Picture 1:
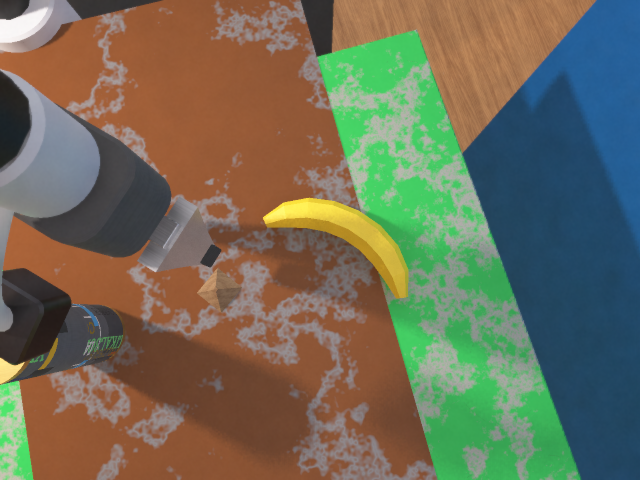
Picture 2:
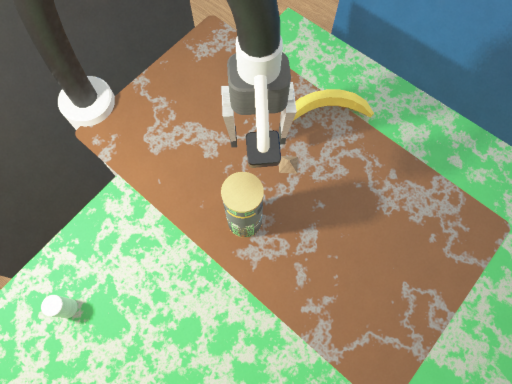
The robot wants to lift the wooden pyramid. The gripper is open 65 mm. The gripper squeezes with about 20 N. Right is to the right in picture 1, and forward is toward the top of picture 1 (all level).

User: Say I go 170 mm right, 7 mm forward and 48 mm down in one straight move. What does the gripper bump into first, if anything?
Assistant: The banana
